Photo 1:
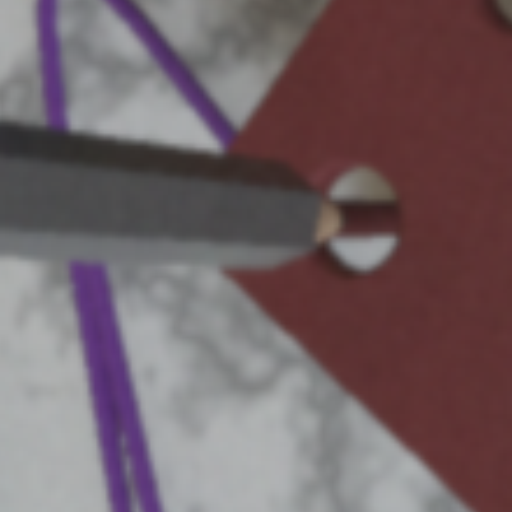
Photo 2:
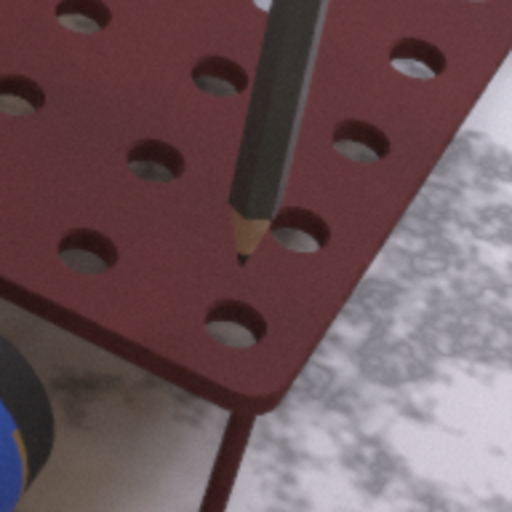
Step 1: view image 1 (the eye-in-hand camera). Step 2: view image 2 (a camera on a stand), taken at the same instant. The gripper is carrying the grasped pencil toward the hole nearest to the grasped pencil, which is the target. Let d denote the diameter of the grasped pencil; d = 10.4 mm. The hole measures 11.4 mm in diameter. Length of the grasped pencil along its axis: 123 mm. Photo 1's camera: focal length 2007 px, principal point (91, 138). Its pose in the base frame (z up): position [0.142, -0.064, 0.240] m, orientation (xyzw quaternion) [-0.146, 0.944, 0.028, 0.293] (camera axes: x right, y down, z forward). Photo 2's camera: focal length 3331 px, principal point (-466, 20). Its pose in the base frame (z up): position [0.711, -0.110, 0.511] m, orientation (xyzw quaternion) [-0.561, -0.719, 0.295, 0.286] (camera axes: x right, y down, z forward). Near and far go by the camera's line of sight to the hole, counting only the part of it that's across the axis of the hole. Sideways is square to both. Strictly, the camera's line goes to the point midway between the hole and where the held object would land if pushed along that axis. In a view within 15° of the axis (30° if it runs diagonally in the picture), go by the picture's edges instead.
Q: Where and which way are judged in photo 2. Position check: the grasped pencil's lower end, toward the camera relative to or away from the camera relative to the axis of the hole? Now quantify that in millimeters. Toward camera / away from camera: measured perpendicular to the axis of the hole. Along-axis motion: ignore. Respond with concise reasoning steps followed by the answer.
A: Photo 2: leading end at (241, 264), hole at (234, 323)
Photo 1: leading end at (341, 220), hole at (348, 218)
Let g be the gap along the axis, d the offset away from photo 2's camera, and s the offset to the right in photo 2
s ≈ -2.1 mm
In photo 2 it looks 11.2 mm out along the axis: 0.72 g + 0.7 d = 11.2
In photo 1 it looks 0.7 mm out along the axis: 0.45 g - 0.79 d + 0.41 s = 0.7
Solving: g = 11.2 mm, d = 4.4 mm
Answer: 4.4 mm away
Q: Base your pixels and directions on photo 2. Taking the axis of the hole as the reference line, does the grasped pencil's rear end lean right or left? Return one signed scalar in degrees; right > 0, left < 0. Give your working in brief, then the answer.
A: Leading end at (241, 264)
50 mm back along its center line: (285, 64)
If it were straight, that would be at (301, 75)
The difference has a component of 17.7 px left
At about 5.53 px/mm, that's 17.7 / 5.53 = 3.2 mm
Its rear end leans asin(3.2 / 50) = 4° that way, so its leading end points right
Answer: -4
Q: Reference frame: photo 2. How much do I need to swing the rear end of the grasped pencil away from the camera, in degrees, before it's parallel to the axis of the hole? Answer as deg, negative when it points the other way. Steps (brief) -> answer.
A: Leading end at (241, 264)
50 mm back along its center line: (285, 64)
If it were straight, that would be at (301, 75)
The difference has a component of 6.9 px away from the camera
At about 3.47 px/mm, that's 6.9 / 3.47 = 2.0 mm
Its rear end leans asin(2.0 / 50) = 2° that way, so its leading end points toward the camera
Answer: -2
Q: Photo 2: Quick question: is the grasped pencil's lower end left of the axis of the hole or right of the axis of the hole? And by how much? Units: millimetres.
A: 2.1 mm left
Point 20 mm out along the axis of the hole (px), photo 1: (257, 218)
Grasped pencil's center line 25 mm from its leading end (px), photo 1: (232, 210)
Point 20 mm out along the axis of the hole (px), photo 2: (256, 251)
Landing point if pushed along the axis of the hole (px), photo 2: (228, 304)
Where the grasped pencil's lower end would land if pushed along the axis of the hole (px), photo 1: (390, 220)
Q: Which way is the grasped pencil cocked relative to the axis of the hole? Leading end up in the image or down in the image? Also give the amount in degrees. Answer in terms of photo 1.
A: 2 degrees down
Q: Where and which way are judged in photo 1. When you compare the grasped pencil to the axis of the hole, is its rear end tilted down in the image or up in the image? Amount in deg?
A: 2 degrees up
